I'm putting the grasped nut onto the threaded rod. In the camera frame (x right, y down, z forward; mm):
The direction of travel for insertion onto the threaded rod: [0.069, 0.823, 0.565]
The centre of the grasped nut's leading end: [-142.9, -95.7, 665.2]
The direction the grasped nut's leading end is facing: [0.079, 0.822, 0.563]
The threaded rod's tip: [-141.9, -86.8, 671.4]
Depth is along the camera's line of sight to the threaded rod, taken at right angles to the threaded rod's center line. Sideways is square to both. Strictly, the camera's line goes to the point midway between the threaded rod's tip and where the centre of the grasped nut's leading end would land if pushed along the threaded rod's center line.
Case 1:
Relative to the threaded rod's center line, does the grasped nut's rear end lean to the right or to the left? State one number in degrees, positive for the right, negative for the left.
-1
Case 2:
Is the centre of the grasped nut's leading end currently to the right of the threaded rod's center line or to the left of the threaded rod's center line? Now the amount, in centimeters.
0.02 cm left
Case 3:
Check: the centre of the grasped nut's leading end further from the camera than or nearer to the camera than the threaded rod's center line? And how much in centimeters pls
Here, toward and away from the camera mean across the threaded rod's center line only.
0.00 cm
